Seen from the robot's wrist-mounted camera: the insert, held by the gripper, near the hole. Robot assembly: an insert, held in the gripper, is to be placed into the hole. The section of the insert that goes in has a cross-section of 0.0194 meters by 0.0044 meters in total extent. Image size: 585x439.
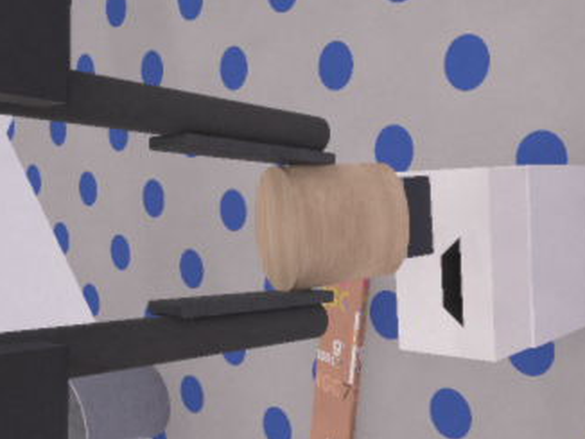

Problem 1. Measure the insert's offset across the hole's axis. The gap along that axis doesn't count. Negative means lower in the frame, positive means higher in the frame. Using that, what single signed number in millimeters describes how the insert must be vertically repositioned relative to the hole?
-18 mm
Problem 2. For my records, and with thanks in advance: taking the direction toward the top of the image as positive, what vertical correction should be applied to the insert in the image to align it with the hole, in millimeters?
-18 mm
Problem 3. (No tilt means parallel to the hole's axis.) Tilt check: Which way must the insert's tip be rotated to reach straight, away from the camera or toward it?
The tip must be rotated 8.8° away from the camera.
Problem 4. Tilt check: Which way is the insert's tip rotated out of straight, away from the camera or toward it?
The tip is rotated 8.8° toward the camera.
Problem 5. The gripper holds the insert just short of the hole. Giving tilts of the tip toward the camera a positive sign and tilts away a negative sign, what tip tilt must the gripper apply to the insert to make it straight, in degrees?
-8.8°
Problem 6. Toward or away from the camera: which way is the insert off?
Toward the camera
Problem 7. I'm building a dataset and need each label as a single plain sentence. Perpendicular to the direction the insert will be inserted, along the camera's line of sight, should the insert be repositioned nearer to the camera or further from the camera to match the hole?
It should be repositioned further from the camera.
